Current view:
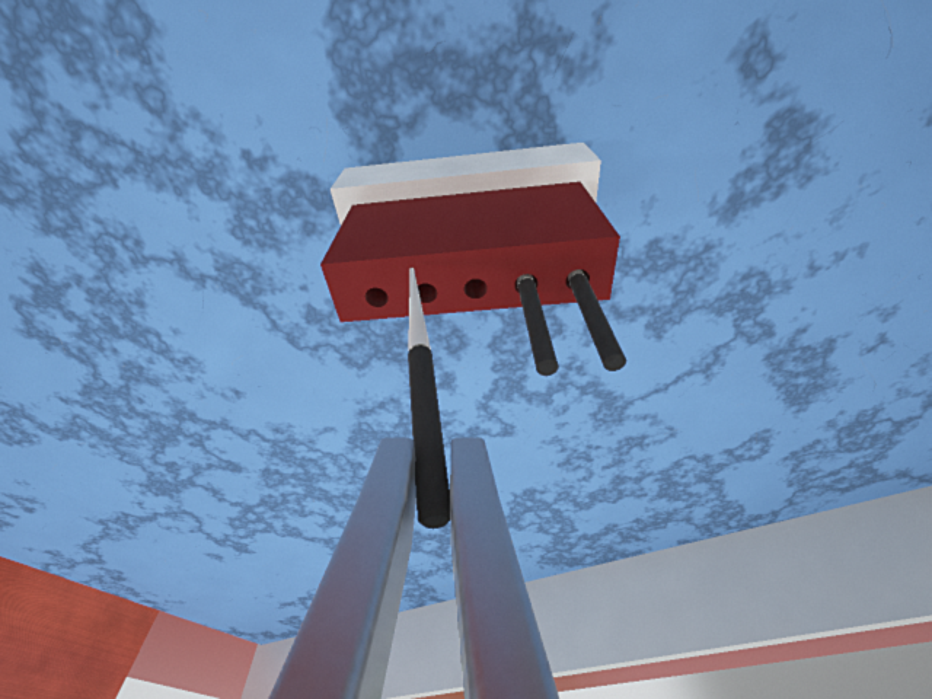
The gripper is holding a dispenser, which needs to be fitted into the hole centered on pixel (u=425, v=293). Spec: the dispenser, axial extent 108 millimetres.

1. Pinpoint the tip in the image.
(411, 269)

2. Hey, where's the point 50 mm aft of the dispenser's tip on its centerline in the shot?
(419, 347)

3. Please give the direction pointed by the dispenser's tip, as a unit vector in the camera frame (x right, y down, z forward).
[-0.13, -0.64, 0.76]

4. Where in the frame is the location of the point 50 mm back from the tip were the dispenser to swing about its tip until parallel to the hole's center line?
(398, 346)

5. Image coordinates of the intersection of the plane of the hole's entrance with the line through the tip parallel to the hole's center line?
(413, 262)

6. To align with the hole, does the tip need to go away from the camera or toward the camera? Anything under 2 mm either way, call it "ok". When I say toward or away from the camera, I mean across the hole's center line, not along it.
Away

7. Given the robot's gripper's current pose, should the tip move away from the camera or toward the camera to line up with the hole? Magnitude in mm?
Away, 13.9 mm

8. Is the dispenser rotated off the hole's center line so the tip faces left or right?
Left

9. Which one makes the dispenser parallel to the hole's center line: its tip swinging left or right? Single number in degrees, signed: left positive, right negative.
-7

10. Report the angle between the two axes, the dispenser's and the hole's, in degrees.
7°
